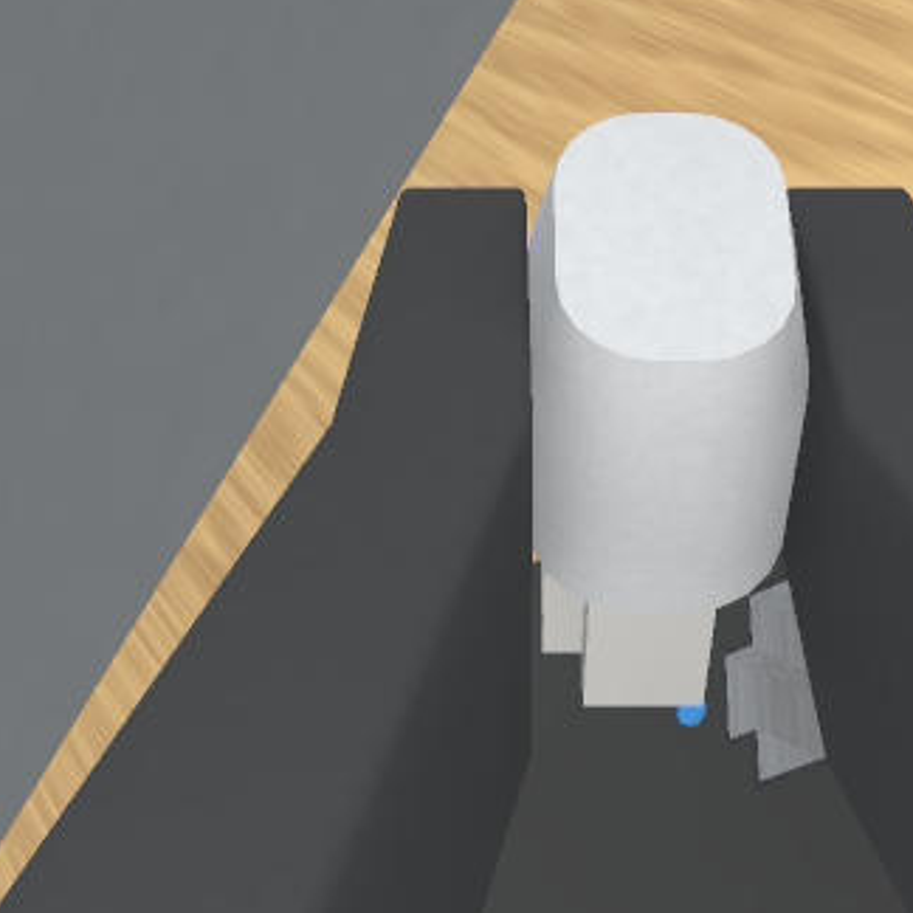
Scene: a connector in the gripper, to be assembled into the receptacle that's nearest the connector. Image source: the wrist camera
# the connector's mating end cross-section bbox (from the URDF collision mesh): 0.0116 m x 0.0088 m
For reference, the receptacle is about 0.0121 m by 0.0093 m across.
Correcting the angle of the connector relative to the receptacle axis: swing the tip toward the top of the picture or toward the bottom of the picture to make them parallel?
Up
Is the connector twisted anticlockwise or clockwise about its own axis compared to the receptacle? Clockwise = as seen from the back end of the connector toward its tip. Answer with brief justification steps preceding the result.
Across its tip, its midline runs from (561, 614) to (715, 614)
Matched to the receptacle, that would run from (561, 611) to (715, 618)
So it's rolled about 3° anticlockwise
Final answer: Anticlockwise
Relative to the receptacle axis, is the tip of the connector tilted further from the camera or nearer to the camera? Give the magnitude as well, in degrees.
Further, 38°
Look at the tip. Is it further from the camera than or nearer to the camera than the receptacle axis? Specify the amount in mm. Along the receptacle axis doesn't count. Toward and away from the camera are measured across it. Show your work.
Tip at (638, 614), receptacle at (798, 668)
Gap along the axis ≈ 13.3 mm
Pushed straight in, it lands at (792, 688)
Its miss has a component of 1.8 px nearer to the camera
Scale that way ≈ 11.99 px/mm
Offset = 1.8 / 11.99 = 0.2 mm
Final answer: Nearer, 0.2 mm
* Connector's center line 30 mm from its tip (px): (667, 290)
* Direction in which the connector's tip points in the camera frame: [0.00, 0.67, 0.74]
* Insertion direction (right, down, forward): [0.73, 0.44, 0.53]
